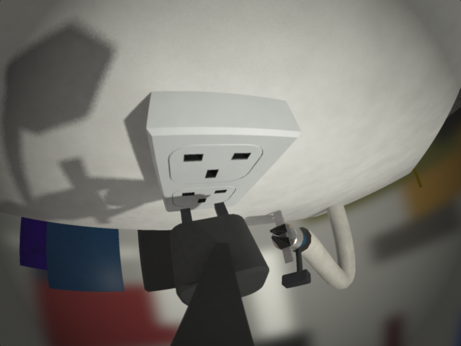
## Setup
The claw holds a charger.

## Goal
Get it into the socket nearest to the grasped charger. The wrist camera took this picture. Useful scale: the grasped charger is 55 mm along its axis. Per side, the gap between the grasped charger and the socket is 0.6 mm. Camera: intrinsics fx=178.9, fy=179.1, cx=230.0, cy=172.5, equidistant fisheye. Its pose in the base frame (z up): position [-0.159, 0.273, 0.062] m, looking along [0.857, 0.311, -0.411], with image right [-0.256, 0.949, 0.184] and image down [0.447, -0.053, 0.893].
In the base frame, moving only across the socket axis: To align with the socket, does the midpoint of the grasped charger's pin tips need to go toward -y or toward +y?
+y
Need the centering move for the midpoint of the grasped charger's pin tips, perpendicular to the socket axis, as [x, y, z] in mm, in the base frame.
[1.9, 2.0, 0.0]
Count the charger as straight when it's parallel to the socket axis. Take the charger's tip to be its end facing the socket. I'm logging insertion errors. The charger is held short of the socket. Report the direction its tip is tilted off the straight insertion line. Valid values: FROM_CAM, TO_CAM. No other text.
FROM_CAM
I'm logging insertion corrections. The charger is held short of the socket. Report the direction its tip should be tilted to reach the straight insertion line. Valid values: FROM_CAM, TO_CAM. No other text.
TO_CAM
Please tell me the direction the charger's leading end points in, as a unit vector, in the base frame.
[0.55, 0.00, -0.84]
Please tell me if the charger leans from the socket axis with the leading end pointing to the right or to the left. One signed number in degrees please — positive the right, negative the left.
-5
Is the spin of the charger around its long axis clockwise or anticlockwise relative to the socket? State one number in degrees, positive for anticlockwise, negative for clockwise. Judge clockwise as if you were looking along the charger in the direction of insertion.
6
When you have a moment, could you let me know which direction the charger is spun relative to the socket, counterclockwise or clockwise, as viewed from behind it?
Counterclockwise
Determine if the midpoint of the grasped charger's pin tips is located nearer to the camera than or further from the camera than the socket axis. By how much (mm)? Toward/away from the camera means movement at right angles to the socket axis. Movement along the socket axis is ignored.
Unclear from this view: probably between 7 mm nearer and 3 mm further. A closer look or another angle would help.
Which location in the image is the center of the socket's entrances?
(203, 197)
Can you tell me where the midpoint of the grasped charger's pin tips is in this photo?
(203, 217)
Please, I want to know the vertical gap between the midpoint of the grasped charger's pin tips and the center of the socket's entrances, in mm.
15
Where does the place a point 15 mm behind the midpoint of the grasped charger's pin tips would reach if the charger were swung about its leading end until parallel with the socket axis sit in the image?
(206, 239)
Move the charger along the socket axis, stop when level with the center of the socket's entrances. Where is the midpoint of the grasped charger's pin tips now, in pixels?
(200, 196)
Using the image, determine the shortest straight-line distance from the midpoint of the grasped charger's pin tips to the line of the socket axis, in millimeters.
3
